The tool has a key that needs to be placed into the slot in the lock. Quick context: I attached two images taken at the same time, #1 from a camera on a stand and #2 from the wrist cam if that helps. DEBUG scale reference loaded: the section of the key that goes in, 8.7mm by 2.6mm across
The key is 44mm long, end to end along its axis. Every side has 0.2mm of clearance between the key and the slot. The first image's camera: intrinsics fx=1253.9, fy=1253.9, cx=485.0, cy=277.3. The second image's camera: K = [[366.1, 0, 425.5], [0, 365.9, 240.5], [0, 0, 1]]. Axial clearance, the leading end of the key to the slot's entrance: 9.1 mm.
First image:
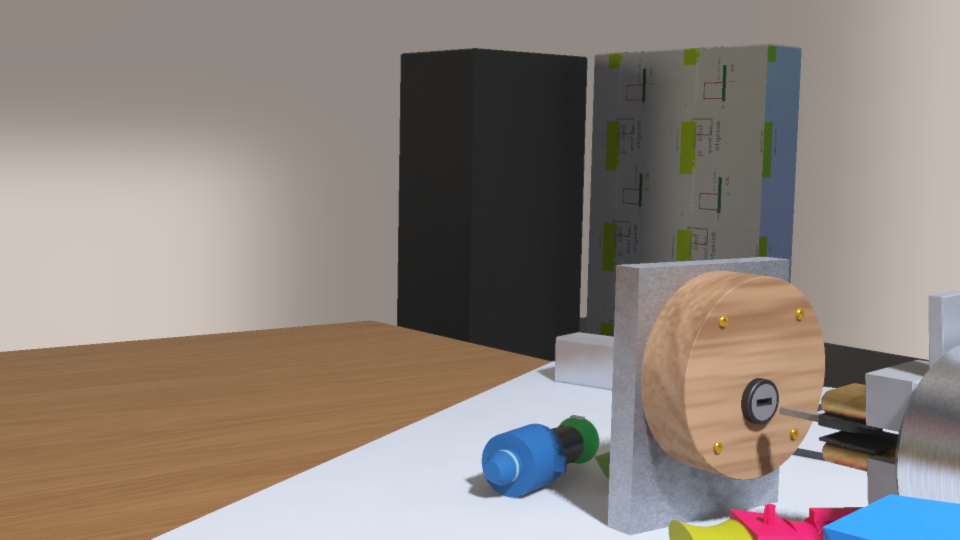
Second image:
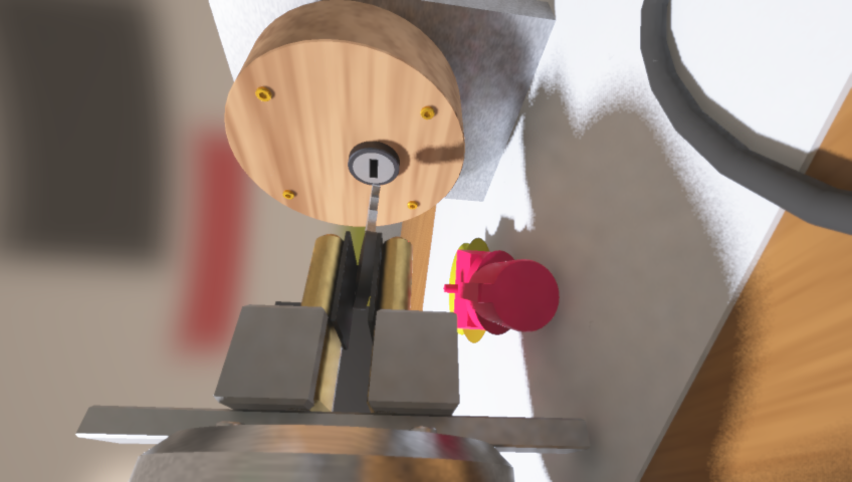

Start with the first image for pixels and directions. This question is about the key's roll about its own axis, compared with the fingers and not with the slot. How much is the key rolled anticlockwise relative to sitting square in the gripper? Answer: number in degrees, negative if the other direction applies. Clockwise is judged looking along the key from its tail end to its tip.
-12.8
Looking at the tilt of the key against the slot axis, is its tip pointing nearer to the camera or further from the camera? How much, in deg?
further, 0.6°
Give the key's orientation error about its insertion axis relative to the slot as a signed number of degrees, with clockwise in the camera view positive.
7.8°
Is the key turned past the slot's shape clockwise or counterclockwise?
clockwise
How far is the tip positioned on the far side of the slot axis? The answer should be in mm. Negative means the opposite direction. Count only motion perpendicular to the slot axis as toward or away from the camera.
0.4
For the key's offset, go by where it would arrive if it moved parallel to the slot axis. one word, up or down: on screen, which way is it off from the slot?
down
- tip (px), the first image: x=781, y=409
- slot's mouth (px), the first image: x=764, y=402
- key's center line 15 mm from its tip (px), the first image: x=812, y=416
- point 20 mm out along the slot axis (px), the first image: x=803, y=411
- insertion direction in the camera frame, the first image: [-0.59, -0.10, 0.80]
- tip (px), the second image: x=375, y=187
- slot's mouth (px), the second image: x=373, y=168
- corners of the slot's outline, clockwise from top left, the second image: x=369, y=158, x=378, y=159, x=377, y=178, x=369, y=177
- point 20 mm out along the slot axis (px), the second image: x=369, y=211
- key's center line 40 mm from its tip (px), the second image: x=362, y=291
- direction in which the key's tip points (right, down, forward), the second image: [0.02, -0.82, 0.57]
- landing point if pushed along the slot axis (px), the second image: x=377, y=168
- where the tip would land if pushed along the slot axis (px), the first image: x=764, y=405
